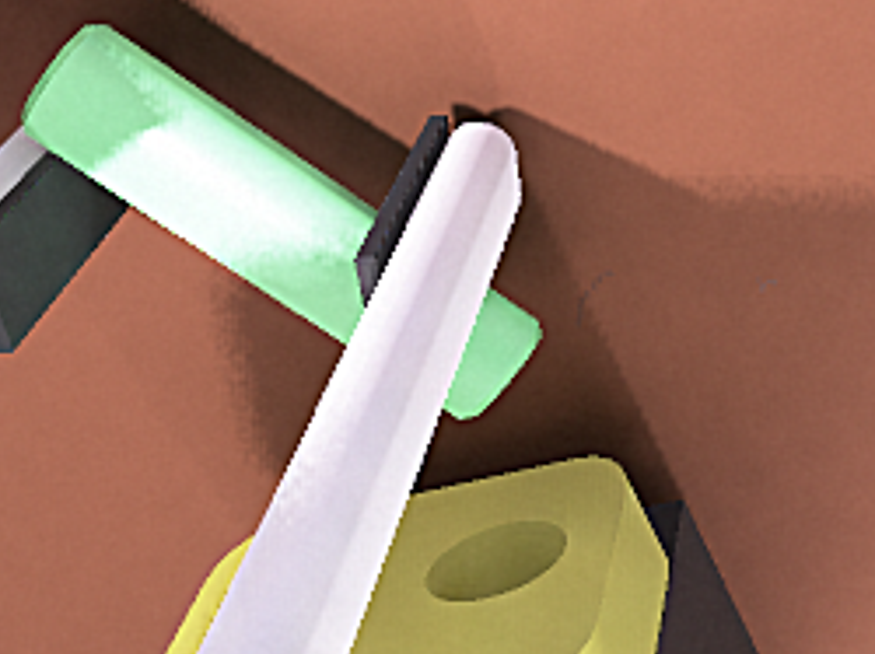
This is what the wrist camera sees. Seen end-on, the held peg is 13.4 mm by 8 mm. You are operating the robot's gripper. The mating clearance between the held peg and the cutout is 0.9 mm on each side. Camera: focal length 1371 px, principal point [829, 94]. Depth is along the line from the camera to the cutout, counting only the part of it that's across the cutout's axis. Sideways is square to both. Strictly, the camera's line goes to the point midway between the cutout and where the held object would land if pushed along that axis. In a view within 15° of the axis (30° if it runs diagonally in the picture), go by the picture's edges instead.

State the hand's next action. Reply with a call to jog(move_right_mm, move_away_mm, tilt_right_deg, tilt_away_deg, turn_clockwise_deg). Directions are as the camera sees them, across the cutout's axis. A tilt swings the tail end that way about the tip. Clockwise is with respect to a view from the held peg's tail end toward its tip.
jog(-9.3, 0.3, 26, -23, 0)
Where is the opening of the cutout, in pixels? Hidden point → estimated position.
[495, 560]
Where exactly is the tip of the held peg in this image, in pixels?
[506, 375]
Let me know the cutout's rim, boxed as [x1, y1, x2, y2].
[425, 520, 566, 601]
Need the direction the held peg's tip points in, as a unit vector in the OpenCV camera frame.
[0.77, 0.60, 0.22]
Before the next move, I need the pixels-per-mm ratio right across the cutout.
10.7
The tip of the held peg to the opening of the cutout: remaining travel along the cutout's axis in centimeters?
1.83 cm
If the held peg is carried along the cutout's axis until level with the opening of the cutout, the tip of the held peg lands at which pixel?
[578, 510]
